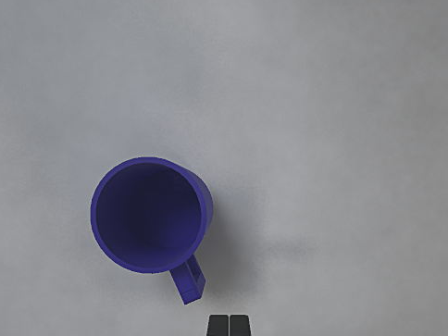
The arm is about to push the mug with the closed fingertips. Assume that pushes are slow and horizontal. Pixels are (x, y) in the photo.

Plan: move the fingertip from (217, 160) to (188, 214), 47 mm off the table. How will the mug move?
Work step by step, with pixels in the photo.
In the photo, it goes mostly down.
The center of mass is at (166, 218). Projected to the push's height, it's at (162, 220).
The push's line passes right of the center of mass.
Pushing down, right of the center of mass, turns it clockwise.
Answer: It slides, and turns clockwise by about 20° (seen from above).
